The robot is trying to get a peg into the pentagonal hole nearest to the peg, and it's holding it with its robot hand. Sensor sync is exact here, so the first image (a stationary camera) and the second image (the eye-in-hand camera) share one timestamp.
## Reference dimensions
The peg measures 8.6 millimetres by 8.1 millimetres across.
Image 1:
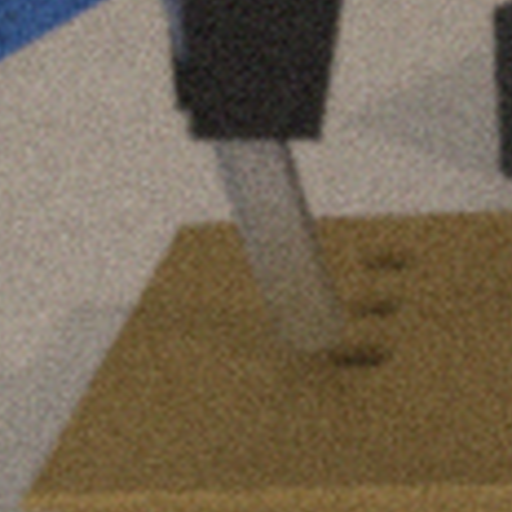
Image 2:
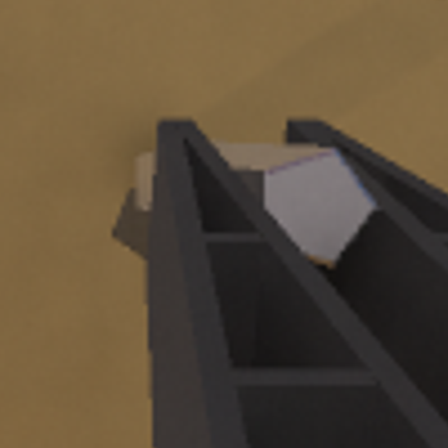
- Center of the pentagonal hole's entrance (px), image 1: [360, 354]
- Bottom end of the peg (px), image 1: [314, 337]
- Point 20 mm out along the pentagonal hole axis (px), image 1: [346, 190]
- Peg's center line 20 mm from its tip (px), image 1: [264, 185]
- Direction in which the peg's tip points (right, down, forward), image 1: [0.27, 0.80, 0.53]
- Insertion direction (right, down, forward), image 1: [0.07, 0.89, 0.45]
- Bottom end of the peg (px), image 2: [172, 181]
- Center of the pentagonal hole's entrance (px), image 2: [152, 222]
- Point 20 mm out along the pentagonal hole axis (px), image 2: [203, 280]
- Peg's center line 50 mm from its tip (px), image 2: [300, 204]
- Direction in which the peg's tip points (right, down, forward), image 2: [0.03, -0.05, 1.00]
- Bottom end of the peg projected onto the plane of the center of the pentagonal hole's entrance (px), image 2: [166, 175]
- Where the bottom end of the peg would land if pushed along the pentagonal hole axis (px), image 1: [316, 357]
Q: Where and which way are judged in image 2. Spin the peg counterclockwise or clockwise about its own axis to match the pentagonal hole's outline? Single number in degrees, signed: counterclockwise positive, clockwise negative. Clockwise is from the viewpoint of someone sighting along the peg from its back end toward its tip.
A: -18
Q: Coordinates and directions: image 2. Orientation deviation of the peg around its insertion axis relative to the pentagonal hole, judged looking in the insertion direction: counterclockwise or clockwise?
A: counterclockwise
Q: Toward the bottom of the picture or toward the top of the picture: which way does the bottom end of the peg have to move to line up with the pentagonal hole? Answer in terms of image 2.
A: Down
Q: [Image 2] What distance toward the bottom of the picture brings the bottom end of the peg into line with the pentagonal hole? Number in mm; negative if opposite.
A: 5.1
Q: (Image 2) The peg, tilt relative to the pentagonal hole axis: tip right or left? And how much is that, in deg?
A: Right, 4 deg
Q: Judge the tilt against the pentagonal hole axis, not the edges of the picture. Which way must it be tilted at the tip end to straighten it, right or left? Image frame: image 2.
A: left
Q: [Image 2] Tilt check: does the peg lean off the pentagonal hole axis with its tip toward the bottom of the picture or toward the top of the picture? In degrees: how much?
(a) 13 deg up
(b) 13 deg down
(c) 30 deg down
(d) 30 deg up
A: b
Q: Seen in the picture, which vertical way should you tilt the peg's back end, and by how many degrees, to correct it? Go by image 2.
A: Down, 13°
